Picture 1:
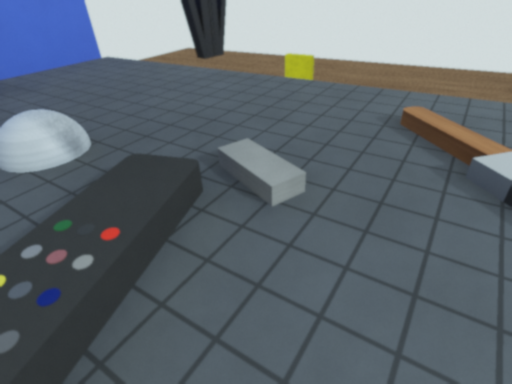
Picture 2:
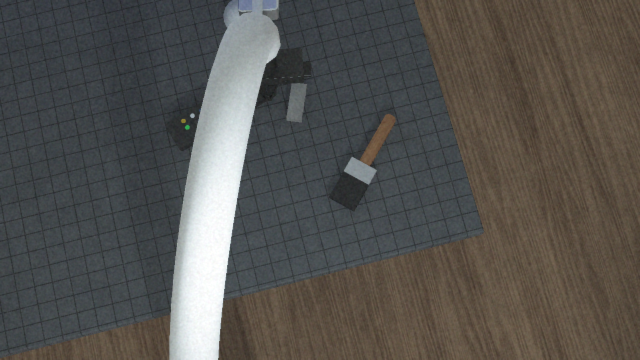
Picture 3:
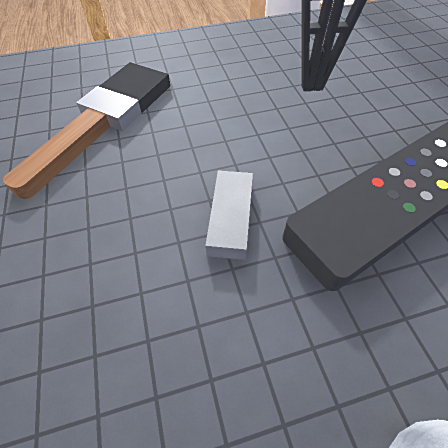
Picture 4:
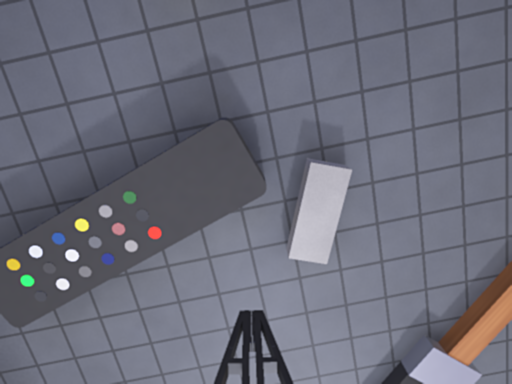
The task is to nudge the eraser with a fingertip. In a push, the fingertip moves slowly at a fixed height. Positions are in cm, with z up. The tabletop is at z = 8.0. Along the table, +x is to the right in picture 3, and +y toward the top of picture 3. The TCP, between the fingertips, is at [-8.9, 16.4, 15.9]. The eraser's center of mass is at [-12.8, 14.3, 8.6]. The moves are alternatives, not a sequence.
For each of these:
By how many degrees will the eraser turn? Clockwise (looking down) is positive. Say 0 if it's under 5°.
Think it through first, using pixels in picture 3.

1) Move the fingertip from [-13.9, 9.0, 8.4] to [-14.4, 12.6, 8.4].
Center of mass: [230, 212]
Path: [211, 293] to [204, 237]
Looking along the push, its line passes 1.9 cm left of the center of mass.
Pushing on the left turns it clockwise.
Answer: 10

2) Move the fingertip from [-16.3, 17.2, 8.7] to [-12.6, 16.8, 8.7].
Center of mass: [230, 212]
Path: [179, 178] to [233, 182]
Looking along the push, its line passes 2.4 cm left of the center of mass.
Pushing on the left turns it clockwise.
Answer: 23
